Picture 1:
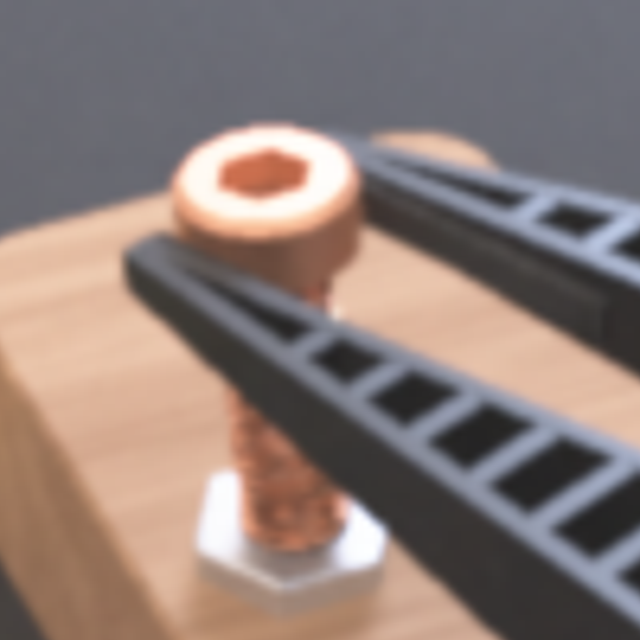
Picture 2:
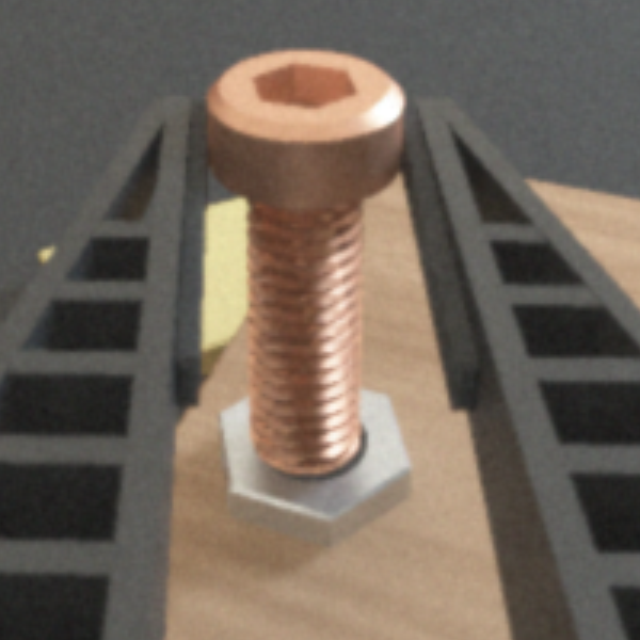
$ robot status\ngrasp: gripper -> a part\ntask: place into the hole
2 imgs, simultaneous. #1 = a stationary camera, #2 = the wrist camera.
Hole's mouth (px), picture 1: (294, 517)
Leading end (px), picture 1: (294, 519)
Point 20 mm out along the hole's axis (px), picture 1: (290, 368)
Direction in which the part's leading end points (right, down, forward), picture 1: [0.04, 0.77, 0.64]
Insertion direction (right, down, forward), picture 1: [-0.01, 0.72, 0.70]
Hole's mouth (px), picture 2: (311, 438)
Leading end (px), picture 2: (304, 439)
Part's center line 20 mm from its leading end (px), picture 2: (304, 283)
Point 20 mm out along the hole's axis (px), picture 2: (308, 294)
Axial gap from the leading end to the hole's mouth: 0.7 mm
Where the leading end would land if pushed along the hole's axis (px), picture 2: (304, 444)
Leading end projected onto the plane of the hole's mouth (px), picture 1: (294, 524)

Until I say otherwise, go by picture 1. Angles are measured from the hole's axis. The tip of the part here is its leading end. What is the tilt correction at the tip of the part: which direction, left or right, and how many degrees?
Left, 3°

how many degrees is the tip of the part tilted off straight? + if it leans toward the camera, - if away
+5°

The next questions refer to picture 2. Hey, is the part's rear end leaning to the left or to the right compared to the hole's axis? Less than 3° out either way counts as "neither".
neither

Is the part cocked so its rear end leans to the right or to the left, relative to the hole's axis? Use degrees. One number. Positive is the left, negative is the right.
-1
